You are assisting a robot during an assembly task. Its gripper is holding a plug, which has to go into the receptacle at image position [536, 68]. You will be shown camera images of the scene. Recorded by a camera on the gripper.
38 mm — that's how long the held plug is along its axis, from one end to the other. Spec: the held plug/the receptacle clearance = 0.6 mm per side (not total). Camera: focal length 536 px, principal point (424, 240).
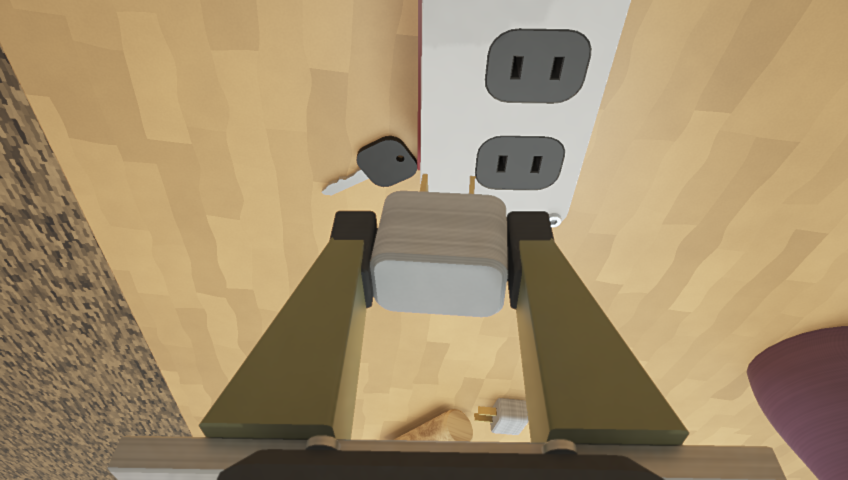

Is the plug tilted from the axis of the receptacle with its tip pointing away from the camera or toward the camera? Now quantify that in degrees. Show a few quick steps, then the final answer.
If it were straight, the plug would be seen about 42° from end-on
It's seen about 38° from end-on
Its tail end leans 42 - 38 = 4° toward the camera, so its tip points away from the camera
=> 4° away
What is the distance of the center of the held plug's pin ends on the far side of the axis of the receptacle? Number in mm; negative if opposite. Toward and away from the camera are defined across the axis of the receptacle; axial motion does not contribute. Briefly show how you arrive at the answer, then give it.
Tip at (448, 183), receptacle at (536, 68)
Gap along the axis ≈ 45.0 mm
Pushed straight in, it lands at (446, 91)
Its miss has a component of 8.3 px away from the camera
Scale that way ≈ 2.74 px/mm
Offset = 8.3 / 2.74 = 3.0 mm
=> 3.0
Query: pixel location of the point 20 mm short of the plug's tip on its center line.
(443, 233)
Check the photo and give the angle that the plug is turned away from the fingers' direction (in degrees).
4
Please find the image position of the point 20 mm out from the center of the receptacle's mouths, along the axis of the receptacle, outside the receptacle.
(545, 104)
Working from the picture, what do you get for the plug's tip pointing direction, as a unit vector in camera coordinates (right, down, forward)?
[0.10, -0.69, 0.71]
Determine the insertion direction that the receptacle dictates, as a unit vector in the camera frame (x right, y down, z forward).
[0.02, -0.74, 0.67]
